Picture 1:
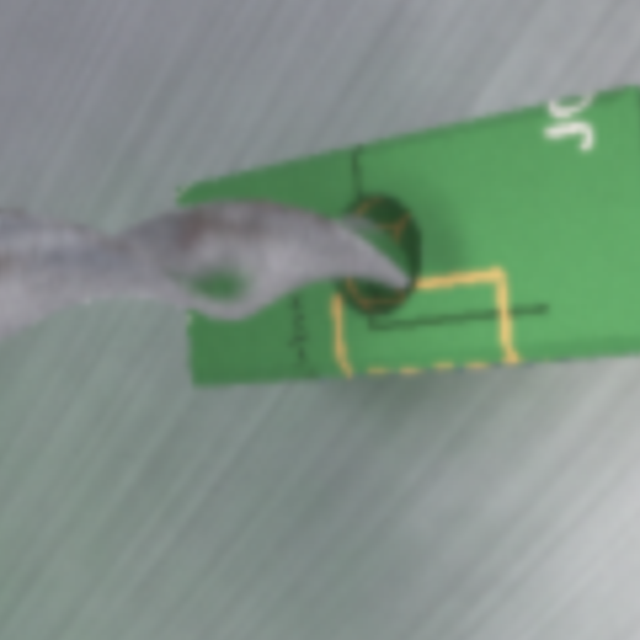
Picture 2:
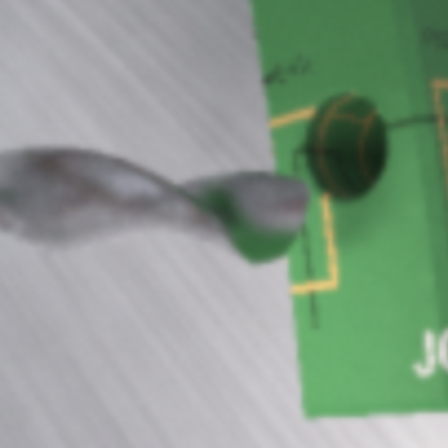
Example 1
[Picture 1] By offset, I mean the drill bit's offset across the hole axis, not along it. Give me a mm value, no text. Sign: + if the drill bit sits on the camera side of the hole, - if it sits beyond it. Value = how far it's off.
8.8

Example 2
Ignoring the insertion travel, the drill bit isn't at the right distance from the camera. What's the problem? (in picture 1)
It's too close to the camera.

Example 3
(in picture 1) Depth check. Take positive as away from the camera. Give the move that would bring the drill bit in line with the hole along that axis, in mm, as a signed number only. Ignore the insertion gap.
+8.8

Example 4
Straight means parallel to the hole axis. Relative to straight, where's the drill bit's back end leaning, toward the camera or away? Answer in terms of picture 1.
It's leaning away from the camera.

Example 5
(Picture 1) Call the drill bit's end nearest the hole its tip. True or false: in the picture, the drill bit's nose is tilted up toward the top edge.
True

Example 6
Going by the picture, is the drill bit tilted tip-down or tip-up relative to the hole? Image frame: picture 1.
tip-up
